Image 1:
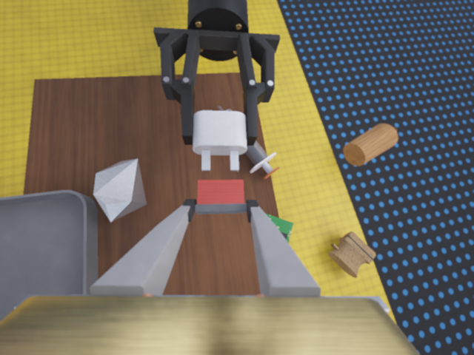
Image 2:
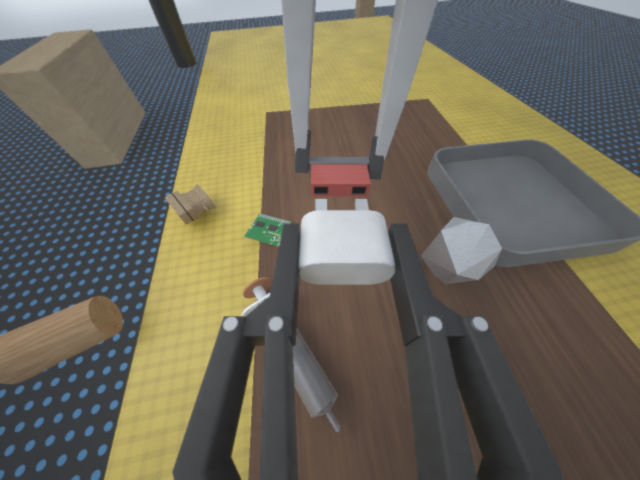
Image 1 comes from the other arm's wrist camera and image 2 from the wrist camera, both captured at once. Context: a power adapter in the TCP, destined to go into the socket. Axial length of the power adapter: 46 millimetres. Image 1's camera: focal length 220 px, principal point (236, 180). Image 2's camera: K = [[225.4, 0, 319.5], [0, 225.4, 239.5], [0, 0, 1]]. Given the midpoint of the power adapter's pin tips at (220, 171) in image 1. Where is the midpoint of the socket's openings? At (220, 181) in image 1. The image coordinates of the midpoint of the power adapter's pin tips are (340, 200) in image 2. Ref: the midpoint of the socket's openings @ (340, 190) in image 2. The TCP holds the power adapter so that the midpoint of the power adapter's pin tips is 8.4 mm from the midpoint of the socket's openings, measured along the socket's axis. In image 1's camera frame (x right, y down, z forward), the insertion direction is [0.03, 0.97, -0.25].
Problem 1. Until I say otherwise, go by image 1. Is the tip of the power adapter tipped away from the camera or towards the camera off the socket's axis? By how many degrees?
0 deg
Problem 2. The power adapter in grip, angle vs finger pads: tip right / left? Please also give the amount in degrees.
0 deg
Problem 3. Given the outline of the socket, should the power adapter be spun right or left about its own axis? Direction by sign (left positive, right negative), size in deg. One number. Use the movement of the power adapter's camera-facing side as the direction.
0
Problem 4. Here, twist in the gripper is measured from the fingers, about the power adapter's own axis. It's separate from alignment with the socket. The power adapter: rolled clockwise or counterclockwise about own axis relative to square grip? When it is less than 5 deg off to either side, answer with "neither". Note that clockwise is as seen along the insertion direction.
neither
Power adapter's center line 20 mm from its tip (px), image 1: (220, 146)
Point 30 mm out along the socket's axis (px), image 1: (220, 145)
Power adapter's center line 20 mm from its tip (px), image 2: (342, 228)
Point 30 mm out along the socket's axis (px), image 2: (343, 231)
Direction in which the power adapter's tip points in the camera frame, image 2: [0.00, -0.81, 0.58]
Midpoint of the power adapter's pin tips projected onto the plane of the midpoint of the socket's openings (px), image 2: (340, 190)
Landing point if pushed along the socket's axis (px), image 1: (220, 181)
